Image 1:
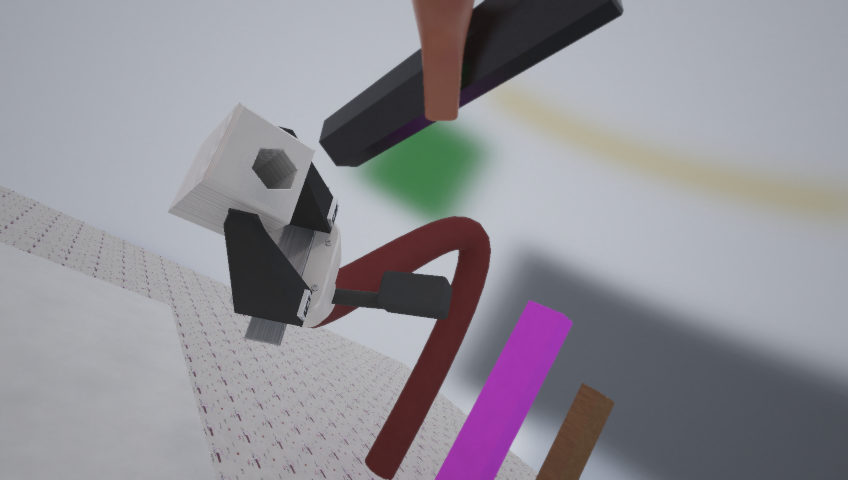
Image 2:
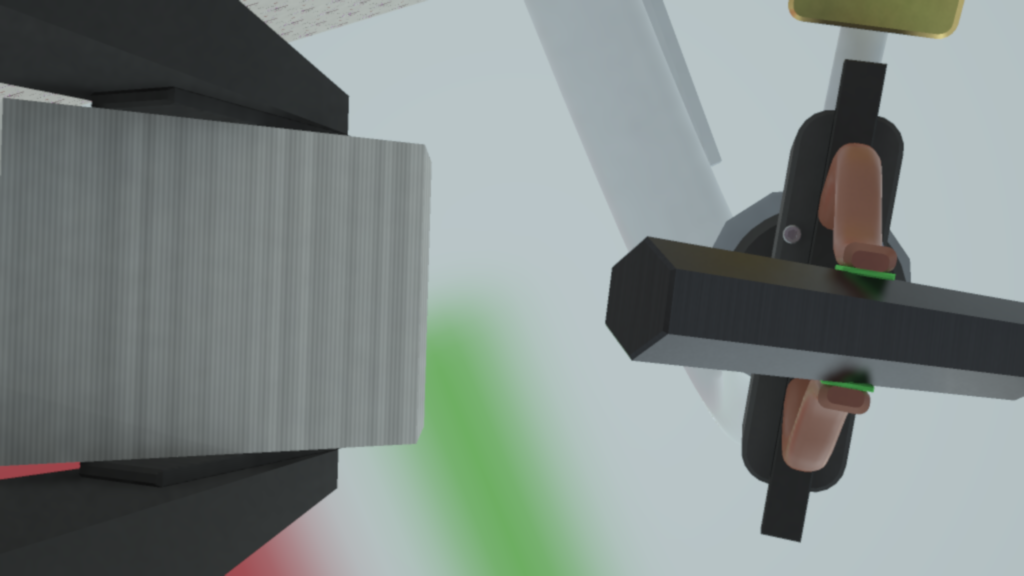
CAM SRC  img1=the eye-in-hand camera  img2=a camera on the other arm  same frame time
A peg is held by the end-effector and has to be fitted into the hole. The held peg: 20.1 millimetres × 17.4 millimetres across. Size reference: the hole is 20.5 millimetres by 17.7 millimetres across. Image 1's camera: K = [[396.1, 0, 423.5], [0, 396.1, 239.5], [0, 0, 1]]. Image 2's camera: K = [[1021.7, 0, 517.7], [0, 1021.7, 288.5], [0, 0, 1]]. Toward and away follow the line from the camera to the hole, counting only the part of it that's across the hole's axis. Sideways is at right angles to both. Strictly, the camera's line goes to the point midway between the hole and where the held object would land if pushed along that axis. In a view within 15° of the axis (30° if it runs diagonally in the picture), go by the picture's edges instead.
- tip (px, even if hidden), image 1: [340, 144]
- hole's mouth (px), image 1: [276, 168]
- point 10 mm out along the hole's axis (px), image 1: [286, 161]
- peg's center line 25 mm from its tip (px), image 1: [386, 114]
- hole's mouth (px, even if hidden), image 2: [391, 289]
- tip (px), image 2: [636, 297]
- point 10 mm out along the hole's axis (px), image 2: [453, 291]
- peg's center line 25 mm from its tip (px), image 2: [756, 314]
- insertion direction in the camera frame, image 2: [-0.86, -0.03, -0.51]
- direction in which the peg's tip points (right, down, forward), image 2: [-0.87, -0.12, -0.47]
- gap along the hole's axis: 39 mm
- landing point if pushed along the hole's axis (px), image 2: [411, 291]
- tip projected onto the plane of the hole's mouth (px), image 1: [290, 176]
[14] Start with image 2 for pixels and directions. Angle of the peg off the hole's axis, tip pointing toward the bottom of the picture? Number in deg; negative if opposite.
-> -5
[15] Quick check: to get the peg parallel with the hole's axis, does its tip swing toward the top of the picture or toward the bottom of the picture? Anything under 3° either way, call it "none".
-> down
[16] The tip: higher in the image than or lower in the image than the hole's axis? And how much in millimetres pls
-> 0 mm
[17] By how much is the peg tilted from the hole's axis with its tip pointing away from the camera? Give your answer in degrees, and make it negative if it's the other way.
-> 2
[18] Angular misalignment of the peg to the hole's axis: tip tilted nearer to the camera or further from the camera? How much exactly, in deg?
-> 2° further
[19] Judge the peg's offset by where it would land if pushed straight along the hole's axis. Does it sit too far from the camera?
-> No.
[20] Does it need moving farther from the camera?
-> Yes.
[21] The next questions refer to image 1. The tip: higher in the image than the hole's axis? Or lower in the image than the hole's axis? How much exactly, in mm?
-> 6 mm lower
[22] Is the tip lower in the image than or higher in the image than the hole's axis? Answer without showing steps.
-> lower
